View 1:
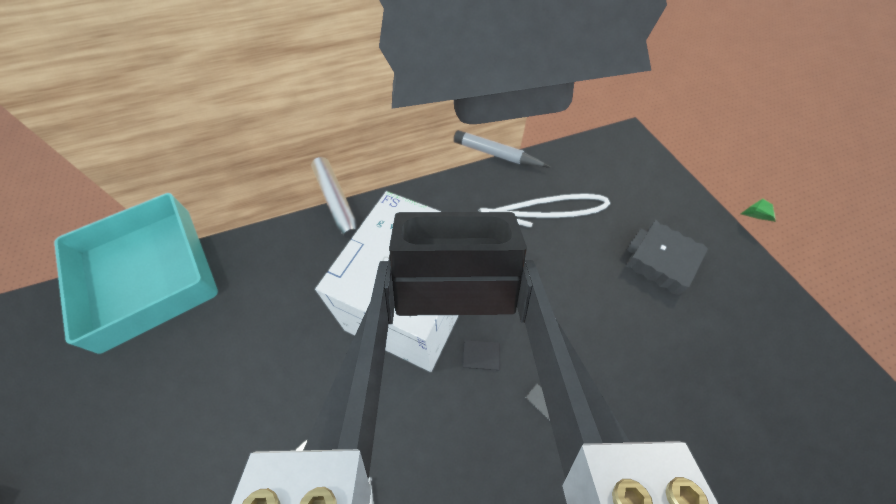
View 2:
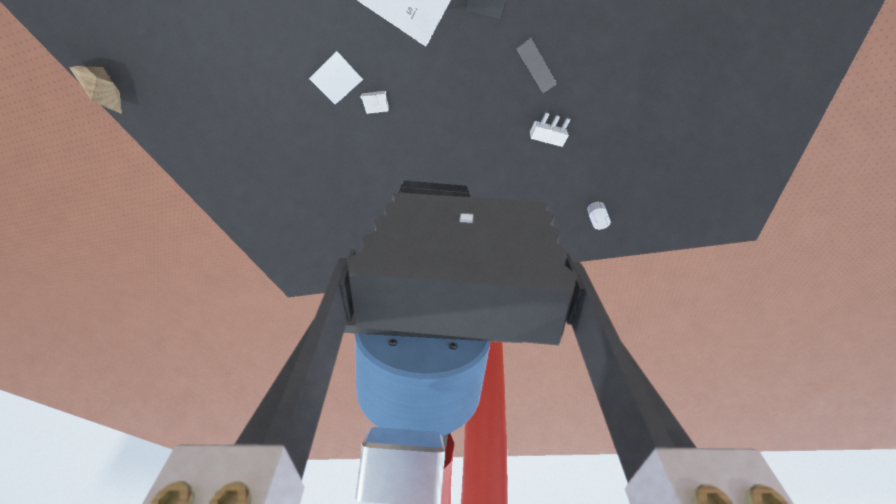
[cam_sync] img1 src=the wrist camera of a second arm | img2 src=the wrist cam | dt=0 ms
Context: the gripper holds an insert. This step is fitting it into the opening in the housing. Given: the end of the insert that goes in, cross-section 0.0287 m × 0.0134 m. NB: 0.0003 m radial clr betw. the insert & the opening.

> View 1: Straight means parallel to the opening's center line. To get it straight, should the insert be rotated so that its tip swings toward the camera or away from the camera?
Toward the camera

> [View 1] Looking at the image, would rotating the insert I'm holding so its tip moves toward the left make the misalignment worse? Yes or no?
No

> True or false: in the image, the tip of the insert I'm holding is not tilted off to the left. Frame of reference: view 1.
True

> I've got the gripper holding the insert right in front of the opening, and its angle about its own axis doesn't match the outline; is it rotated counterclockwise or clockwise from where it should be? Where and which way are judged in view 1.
It's rotated 4° counterclockwise from where it should be.

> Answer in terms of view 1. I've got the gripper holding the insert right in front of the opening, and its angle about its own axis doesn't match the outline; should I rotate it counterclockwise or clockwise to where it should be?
Rotate it 4° clockwise.

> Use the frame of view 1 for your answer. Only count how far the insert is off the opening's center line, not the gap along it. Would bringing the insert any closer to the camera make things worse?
No

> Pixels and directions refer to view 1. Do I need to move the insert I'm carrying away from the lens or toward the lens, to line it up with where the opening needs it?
I need to move it toward the lens.

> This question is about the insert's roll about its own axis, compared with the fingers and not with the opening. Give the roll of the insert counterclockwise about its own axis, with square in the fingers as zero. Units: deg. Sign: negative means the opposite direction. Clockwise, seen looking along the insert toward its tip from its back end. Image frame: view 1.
0
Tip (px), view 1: [511, 109]
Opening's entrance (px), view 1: [456, 229]
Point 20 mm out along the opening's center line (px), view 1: [458, 158]
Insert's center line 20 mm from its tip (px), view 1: [512, 16]
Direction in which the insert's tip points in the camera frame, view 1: [0.11, 0.75, 0.65]
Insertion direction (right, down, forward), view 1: [-0.01, 0.81, 0.58]
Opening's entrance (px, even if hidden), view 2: [433, 214]
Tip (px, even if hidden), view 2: [469, 212]
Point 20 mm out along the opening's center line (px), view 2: [432, 230]
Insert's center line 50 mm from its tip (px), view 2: [459, 283]
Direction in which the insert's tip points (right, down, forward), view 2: [0.11, -0.49, 0.87]
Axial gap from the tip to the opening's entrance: 28.1 mm
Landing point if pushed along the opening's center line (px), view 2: [464, 192]
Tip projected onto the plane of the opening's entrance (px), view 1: [500, 207]
